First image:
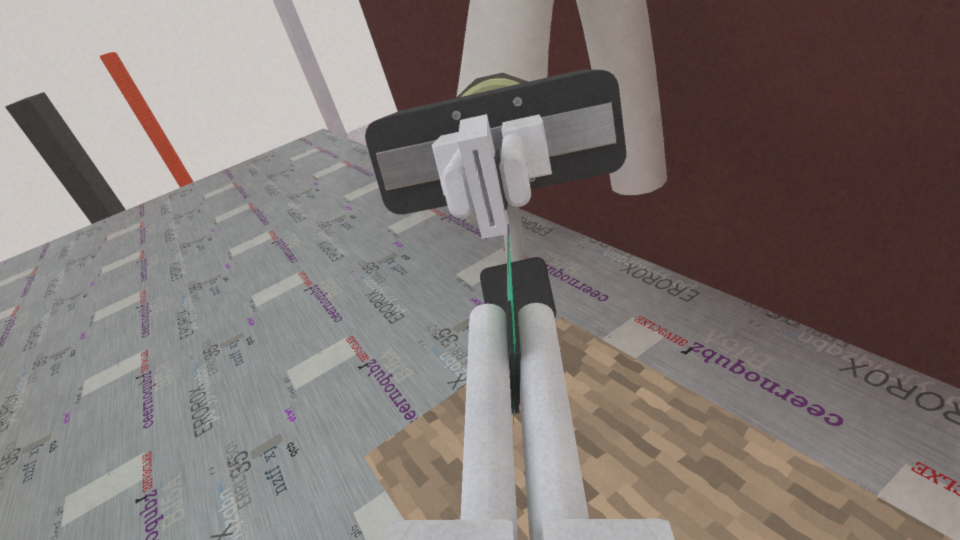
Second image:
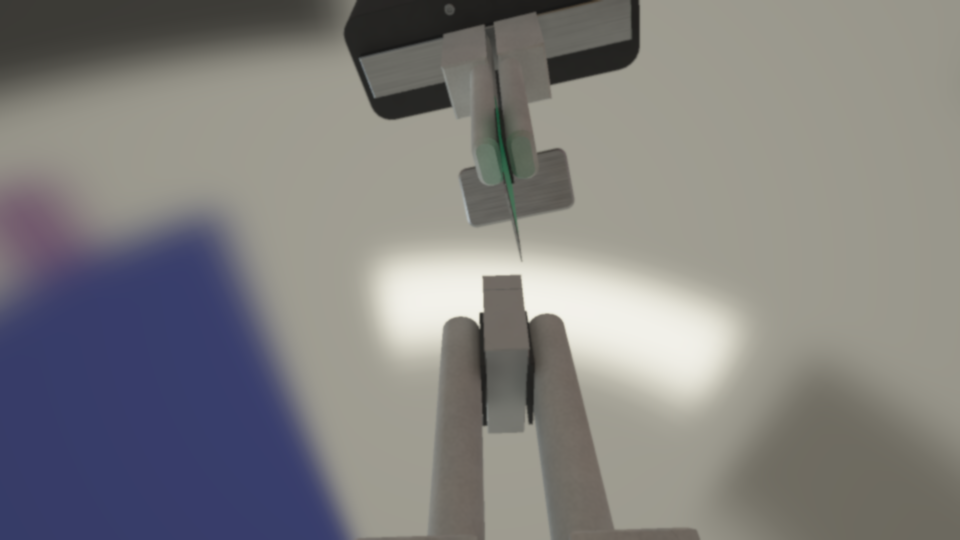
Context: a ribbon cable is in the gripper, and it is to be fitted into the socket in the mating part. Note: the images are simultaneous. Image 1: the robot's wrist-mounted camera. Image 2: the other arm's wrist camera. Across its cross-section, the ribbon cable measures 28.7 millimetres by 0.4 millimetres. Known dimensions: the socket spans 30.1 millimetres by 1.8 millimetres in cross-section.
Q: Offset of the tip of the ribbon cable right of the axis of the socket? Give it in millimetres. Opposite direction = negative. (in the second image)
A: 5.9

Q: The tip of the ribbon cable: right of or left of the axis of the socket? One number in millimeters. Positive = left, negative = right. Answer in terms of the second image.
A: -5.9
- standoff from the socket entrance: 25.4 mm
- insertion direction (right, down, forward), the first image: [0.01, -0.55, 0.84]

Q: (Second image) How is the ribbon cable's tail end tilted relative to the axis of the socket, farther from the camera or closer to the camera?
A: closer

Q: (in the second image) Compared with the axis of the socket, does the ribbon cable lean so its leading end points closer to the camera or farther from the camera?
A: farther
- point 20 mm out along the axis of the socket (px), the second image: (498, 273)
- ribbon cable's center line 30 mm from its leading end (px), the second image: (507, 170)
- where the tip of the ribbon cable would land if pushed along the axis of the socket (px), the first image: (505, 219)
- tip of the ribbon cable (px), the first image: (507, 255)
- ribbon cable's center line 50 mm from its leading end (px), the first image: (513, 368)
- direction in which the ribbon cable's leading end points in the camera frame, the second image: [0.04, 0.73, -0.69]
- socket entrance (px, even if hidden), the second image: (501, 322)
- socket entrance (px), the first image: (484, 190)

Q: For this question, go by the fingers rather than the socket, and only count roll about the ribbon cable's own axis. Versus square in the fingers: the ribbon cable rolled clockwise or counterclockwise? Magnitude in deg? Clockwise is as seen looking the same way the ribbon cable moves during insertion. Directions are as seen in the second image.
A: 0°
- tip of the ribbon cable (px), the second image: (514, 229)

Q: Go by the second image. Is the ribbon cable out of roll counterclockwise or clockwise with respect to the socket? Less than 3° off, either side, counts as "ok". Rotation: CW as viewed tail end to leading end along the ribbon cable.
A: clockwise
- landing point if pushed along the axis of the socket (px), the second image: (520, 290)

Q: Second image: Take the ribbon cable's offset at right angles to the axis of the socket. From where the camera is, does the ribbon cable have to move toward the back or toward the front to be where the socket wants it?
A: back

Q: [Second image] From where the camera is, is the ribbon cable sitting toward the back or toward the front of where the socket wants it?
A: front
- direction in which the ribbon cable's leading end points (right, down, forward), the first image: [0.02, -0.58, 0.81]
